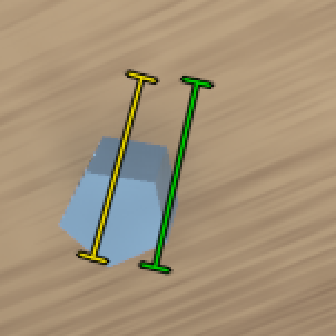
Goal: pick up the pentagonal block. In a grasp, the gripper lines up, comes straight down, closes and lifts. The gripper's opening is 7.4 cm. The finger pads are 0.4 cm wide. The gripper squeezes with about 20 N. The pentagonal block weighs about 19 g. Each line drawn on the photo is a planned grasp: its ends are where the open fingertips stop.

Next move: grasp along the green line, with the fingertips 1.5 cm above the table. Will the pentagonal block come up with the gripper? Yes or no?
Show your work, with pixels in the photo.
Open fingertips: [155, 267] and [197, 82]
Way in: clear.
The fingers overlap it by 0.8 cm from their tips.
They only catch its edge, so the first finger pushes it aside.
Answer: No
